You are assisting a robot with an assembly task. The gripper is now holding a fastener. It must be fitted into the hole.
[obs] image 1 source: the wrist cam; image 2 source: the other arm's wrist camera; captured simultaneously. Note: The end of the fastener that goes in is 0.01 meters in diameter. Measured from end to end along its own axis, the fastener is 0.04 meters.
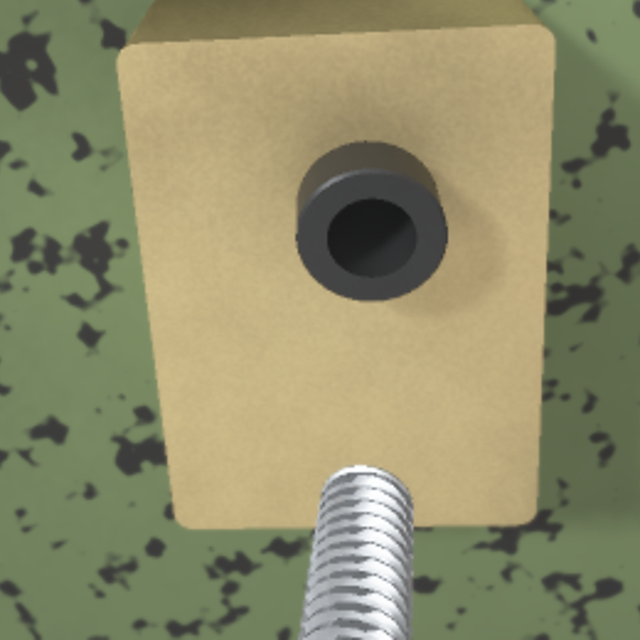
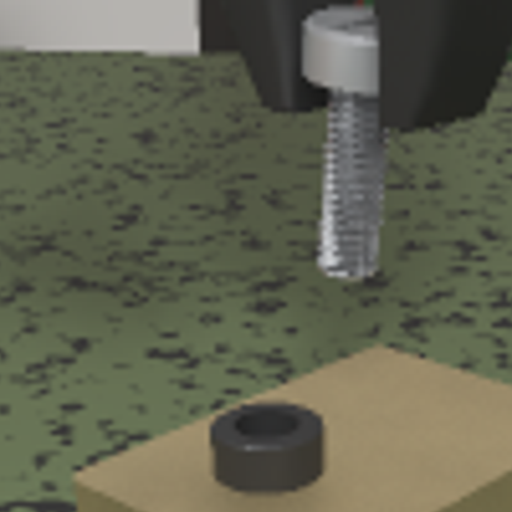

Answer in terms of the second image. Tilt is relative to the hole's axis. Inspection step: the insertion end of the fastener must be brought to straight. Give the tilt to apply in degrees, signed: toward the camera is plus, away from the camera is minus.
5°
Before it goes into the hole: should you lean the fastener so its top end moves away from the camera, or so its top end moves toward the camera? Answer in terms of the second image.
away
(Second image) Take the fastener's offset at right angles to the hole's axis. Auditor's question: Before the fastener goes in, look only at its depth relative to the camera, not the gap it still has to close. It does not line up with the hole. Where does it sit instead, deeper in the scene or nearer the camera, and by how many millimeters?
Deeper in the scene, 11 mm
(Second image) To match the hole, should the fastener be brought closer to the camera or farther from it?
Closer
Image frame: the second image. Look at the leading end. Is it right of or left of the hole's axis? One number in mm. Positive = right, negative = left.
14
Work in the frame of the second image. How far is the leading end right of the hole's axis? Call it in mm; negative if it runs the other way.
14
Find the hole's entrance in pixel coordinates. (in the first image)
(371, 238)
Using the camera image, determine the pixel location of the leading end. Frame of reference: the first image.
(367, 499)
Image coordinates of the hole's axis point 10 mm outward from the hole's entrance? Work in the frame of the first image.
(377, 285)
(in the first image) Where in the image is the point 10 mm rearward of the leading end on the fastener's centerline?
(359, 584)
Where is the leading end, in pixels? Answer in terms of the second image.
(346, 268)
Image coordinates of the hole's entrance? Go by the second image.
(266, 423)
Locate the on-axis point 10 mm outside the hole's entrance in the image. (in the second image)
(264, 367)
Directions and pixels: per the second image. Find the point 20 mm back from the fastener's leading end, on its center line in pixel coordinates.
(356, 150)
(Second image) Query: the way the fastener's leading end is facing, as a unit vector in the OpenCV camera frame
[-0.08, 0.83, 0.54]
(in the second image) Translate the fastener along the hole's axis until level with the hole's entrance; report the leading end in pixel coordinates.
(348, 395)
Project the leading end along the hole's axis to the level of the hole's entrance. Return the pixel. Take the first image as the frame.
(356, 357)
